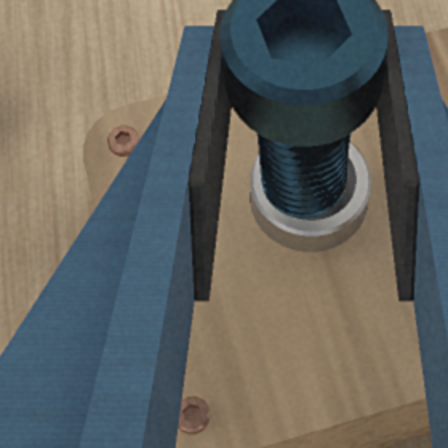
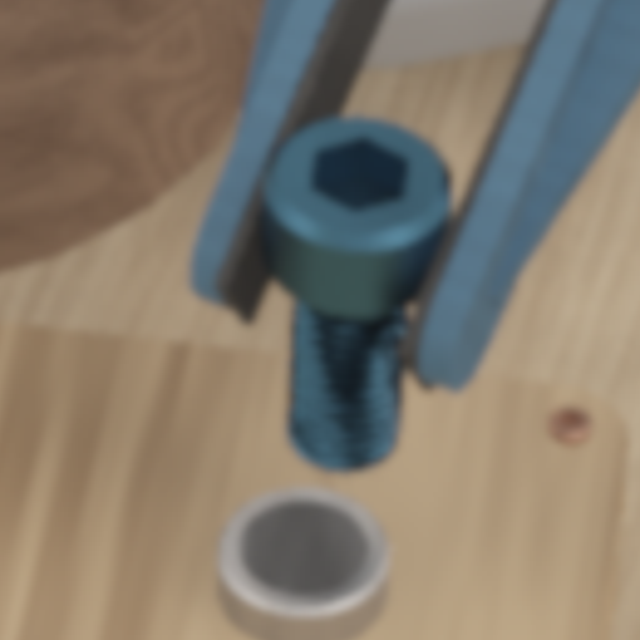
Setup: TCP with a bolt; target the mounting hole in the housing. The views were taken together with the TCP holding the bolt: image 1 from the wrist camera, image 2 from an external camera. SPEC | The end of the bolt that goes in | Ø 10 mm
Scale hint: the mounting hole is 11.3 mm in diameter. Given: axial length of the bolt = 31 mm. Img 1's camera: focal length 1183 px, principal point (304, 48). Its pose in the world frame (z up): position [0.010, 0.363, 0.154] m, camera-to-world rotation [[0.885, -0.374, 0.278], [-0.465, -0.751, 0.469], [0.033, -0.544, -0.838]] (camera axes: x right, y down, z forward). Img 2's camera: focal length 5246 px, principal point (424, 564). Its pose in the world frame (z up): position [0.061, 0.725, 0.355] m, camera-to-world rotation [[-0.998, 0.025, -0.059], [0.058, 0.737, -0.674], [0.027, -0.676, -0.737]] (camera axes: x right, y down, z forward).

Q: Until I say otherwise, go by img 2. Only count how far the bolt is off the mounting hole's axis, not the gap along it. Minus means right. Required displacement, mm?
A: 3.2 mm
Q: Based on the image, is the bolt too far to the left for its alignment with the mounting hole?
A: No
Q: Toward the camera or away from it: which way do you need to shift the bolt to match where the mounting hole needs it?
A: Toward
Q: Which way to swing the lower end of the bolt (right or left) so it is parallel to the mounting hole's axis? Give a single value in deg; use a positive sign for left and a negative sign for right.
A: -2
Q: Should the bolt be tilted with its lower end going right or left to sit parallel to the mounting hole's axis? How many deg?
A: Right, 2°
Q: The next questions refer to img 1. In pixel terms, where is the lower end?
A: (304, 180)
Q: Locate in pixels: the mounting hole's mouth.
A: (310, 178)
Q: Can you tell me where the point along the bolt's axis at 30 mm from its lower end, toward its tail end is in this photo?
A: (304, 32)
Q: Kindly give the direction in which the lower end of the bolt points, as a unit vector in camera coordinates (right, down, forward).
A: [0.00, 0.55, 0.84]
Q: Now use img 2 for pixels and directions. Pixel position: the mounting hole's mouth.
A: (303, 547)
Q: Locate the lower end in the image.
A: (343, 434)
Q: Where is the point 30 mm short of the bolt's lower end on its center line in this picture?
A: (358, 183)
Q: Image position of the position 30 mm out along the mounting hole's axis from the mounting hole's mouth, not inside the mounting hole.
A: (307, 299)
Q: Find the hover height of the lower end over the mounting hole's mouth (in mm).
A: 9.7 mm
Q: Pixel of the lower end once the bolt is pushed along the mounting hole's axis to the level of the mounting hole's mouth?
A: (341, 512)
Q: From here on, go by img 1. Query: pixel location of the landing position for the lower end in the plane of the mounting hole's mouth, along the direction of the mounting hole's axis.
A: (301, 217)
